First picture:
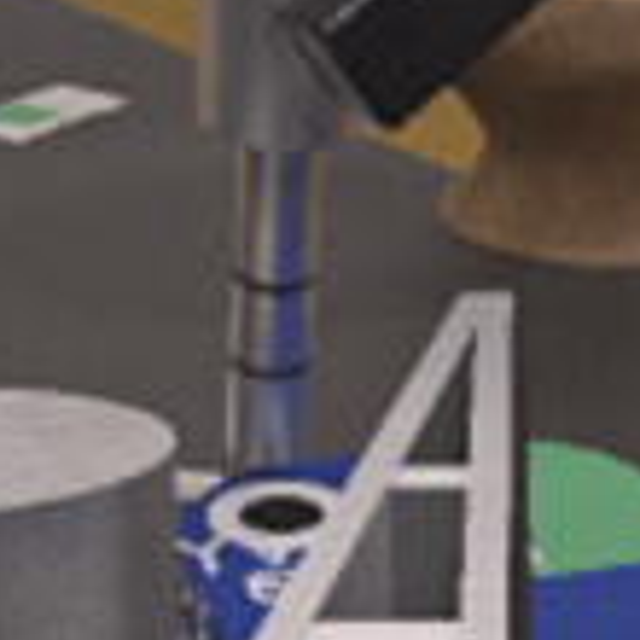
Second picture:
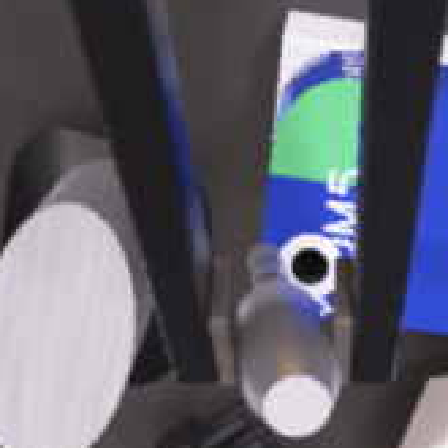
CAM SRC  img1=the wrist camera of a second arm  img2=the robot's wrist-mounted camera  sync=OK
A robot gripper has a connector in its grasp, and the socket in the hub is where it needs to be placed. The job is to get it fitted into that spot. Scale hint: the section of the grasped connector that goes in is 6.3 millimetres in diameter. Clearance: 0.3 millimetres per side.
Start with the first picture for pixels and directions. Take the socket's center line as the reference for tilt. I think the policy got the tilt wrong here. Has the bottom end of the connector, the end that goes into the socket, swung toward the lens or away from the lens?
away

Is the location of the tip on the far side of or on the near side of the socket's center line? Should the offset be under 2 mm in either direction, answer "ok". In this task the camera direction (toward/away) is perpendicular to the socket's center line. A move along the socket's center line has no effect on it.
Far side

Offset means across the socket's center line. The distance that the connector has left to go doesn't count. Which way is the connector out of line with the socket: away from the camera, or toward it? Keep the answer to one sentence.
It is out of line away from the camera.

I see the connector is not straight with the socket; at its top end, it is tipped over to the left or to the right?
It is tipped to the right.
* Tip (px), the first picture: (264, 455)
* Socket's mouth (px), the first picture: (281, 514)
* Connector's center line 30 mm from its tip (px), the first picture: (283, 114)
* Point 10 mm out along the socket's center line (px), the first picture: (281, 399)
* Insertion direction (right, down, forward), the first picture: [-0.05, 0.90, 0.44]
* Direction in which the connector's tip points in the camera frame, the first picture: [-0.11, 0.84, 0.52]
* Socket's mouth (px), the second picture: (309, 266)
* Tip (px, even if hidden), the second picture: (265, 258)
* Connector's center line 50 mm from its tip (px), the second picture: (291, 380)
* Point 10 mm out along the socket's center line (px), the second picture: (309, 286)
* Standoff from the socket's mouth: 1 mm
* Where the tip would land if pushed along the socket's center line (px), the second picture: (265, 256)
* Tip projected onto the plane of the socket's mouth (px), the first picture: (264, 470)
